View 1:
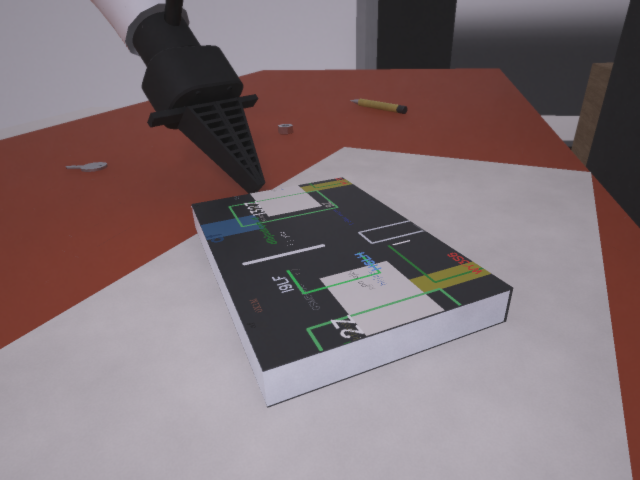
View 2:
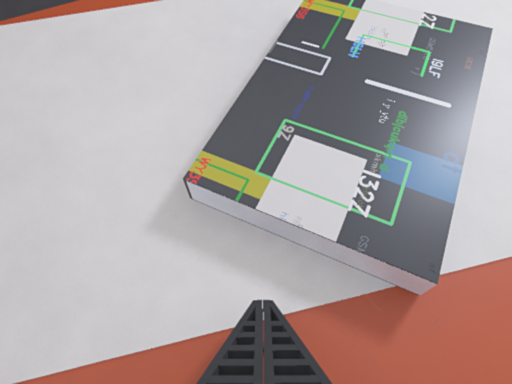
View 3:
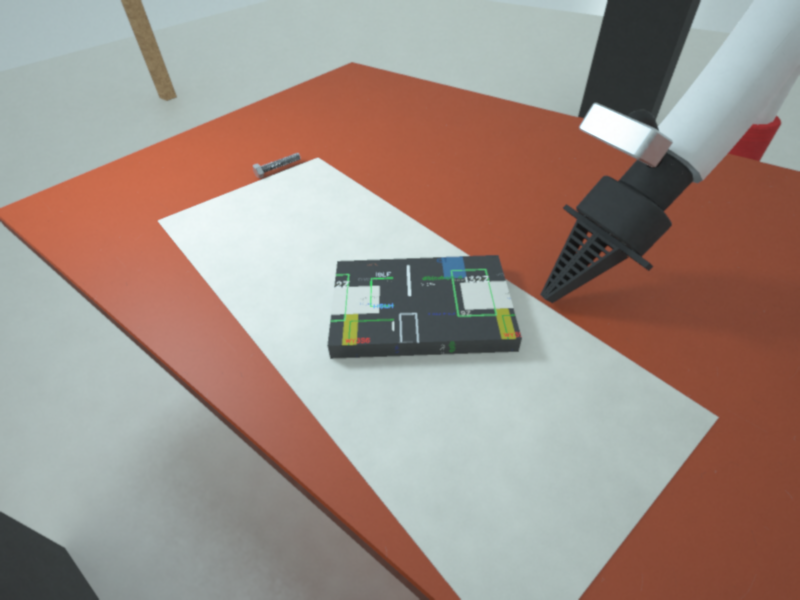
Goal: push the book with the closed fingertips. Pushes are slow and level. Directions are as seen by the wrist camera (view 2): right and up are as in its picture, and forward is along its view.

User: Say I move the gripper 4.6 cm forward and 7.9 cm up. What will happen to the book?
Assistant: It slides, and turns clockwise by about 15° (seen from above).

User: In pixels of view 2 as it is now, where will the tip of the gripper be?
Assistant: [261, 151]

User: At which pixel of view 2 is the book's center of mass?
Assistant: [354, 106]

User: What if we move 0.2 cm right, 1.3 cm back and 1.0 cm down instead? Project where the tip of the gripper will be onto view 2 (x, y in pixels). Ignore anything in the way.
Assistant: [269, 355]

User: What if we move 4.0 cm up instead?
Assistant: [263, 226]

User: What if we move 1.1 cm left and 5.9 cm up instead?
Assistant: [237, 182]
